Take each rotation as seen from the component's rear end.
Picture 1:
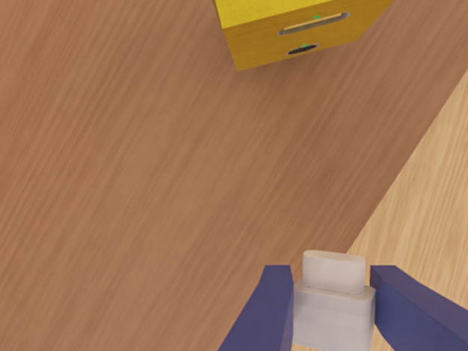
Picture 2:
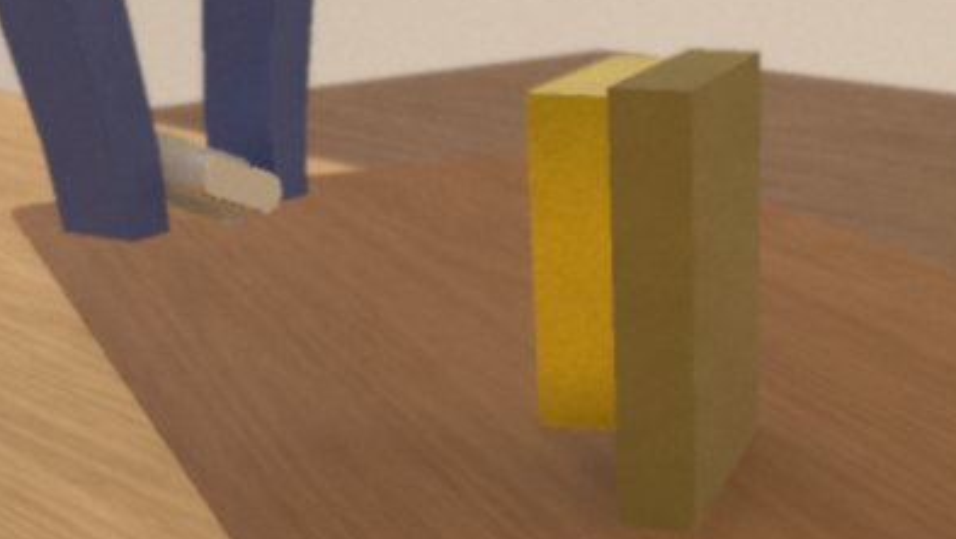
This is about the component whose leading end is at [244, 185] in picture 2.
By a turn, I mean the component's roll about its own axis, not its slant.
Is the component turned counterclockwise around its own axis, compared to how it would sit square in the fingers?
yes
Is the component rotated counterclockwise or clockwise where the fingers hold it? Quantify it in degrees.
24° counterclockwise
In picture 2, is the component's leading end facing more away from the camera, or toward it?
toward
